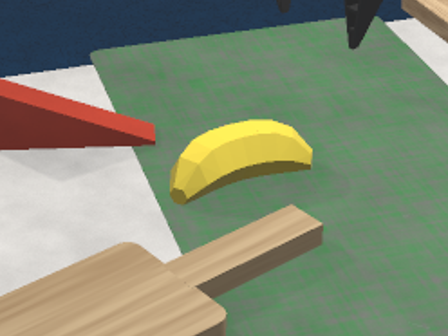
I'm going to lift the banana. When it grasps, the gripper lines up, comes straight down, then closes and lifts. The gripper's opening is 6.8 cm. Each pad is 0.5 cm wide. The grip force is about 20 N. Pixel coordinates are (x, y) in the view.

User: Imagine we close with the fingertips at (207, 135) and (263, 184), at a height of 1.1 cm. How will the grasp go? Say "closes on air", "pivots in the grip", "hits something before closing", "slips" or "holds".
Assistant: holds
